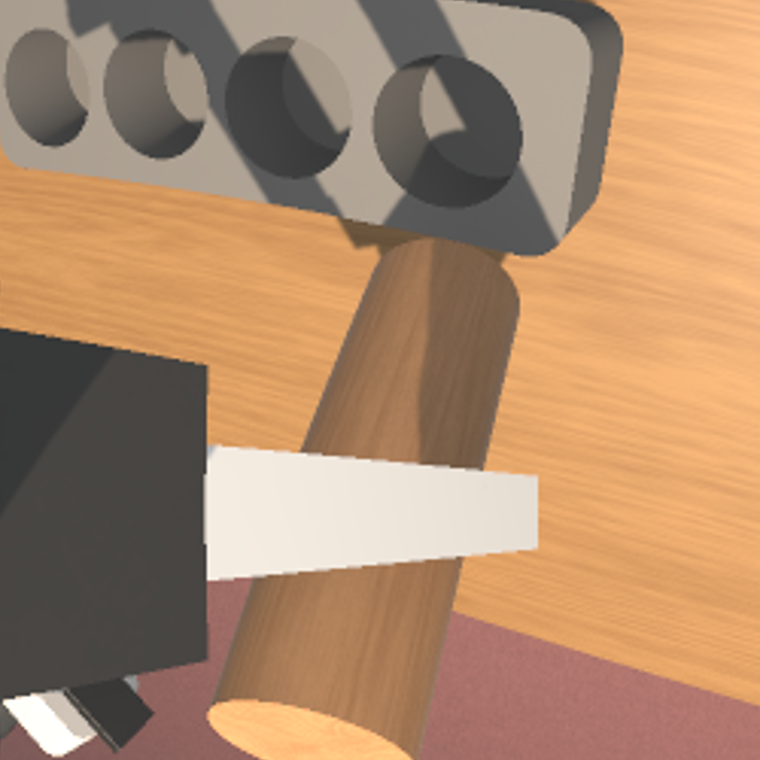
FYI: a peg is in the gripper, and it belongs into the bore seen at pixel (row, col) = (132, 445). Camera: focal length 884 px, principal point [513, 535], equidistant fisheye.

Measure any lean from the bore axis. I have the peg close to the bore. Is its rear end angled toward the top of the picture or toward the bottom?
Bottom

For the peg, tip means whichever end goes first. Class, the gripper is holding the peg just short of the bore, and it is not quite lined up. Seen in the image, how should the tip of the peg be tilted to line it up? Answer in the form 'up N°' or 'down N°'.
down 17°

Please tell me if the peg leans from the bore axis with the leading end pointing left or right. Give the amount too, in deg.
left, 9 degrees

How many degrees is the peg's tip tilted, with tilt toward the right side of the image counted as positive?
-9°

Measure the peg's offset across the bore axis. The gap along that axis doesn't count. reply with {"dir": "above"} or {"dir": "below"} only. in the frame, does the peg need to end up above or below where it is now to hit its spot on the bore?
{"dir": "above"}

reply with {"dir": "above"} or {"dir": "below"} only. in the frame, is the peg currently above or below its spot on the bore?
{"dir": "below"}

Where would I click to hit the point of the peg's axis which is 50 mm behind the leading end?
[383, 493]

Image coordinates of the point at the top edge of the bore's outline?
[442, 55]

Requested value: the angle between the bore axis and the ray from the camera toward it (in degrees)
27 degrees

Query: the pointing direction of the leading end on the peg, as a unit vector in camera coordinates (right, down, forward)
[0.16, -0.82, 0.55]

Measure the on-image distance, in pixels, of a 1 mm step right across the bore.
4.3

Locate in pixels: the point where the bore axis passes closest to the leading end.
[395, 161]
